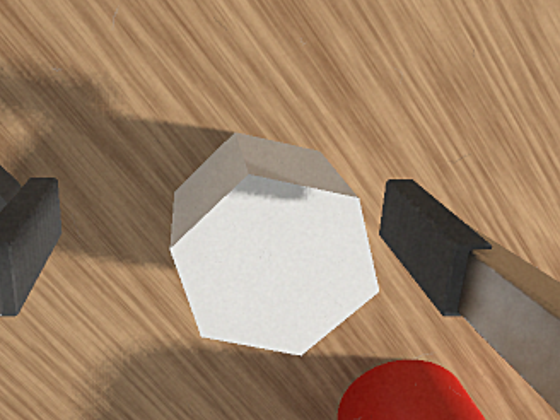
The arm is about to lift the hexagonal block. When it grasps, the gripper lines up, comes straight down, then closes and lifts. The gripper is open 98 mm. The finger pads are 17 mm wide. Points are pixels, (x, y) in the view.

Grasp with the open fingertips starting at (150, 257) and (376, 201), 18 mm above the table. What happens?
It's held firmly, and lifts cleanly.
